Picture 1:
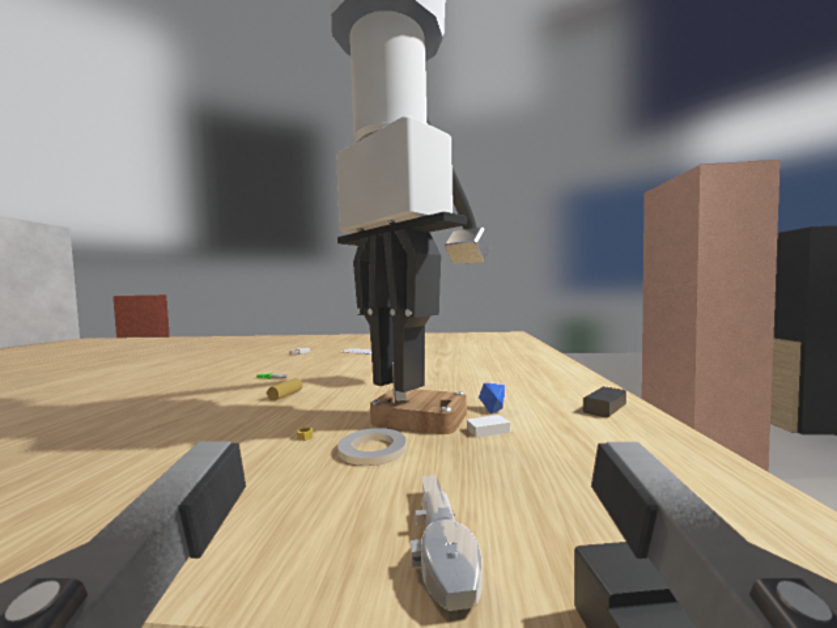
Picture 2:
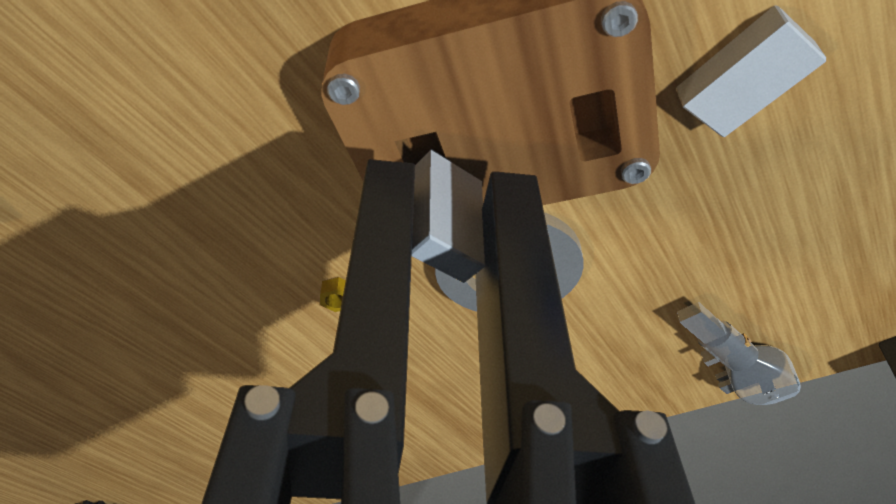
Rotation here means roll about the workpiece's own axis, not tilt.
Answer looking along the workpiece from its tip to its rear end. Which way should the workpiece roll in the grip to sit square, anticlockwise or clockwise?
Clockwise

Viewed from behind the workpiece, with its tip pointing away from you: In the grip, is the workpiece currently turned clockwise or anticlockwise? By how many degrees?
31° clockwise

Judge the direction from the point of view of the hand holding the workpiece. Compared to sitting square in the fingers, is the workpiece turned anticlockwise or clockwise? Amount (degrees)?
31° clockwise
